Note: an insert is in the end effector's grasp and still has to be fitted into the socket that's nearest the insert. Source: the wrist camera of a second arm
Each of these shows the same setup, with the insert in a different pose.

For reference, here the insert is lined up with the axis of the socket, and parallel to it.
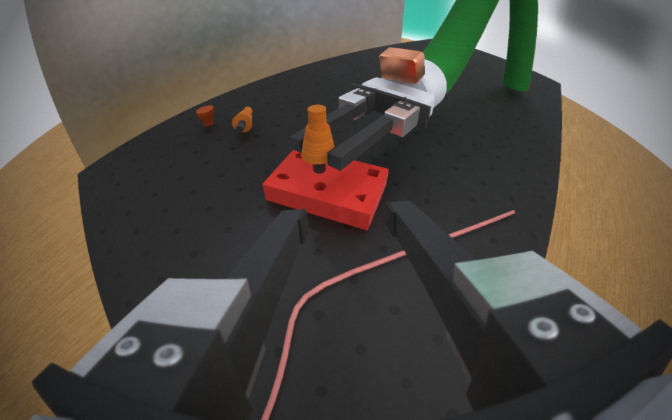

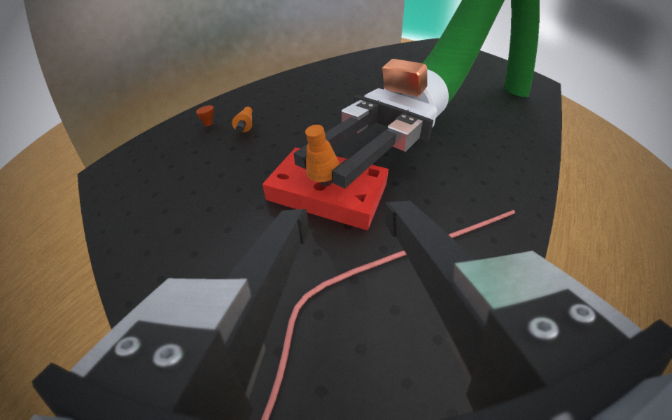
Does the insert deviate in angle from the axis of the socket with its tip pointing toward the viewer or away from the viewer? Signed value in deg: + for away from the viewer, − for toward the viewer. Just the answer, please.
8
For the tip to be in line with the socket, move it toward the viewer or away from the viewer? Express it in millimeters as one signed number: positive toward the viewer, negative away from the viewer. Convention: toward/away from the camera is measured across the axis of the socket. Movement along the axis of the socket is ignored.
-3.2
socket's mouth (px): [320, 186]

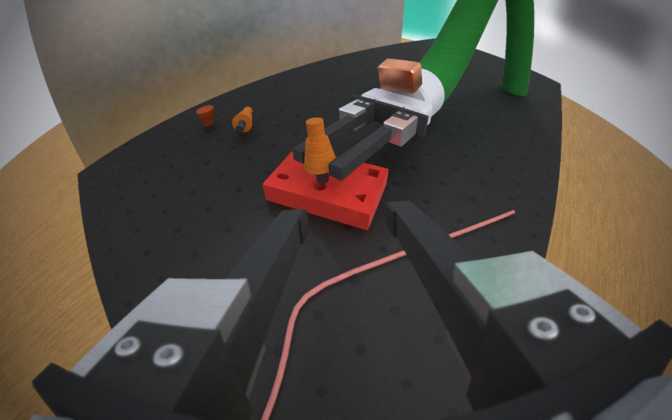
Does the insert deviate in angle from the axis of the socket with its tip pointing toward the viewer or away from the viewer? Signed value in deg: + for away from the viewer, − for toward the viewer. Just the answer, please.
-4
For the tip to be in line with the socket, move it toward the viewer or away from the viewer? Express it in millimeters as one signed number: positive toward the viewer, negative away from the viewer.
1.3
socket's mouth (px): [320, 186]

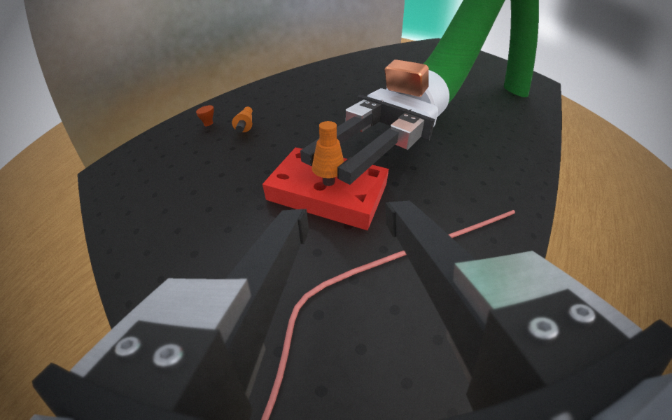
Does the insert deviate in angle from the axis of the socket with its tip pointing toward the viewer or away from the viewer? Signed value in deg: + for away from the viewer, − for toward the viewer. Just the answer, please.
0
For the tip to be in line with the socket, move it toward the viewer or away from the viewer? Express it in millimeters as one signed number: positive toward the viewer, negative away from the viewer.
1.1
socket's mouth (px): [320, 186]

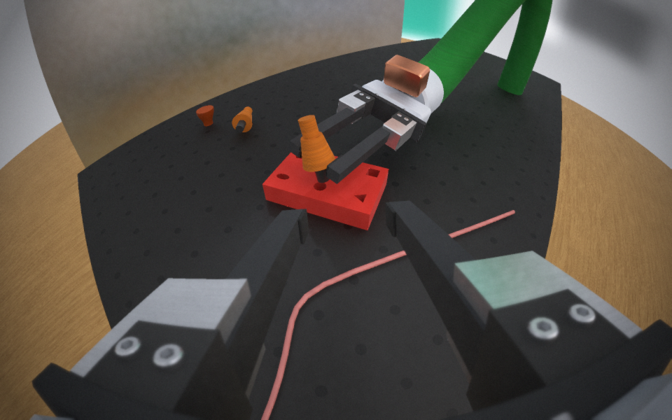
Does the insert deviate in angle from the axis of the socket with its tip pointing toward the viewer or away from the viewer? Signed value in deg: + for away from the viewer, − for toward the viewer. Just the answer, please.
-11
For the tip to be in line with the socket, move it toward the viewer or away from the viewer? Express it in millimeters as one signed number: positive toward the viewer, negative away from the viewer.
-1.6
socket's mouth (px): [320, 186]
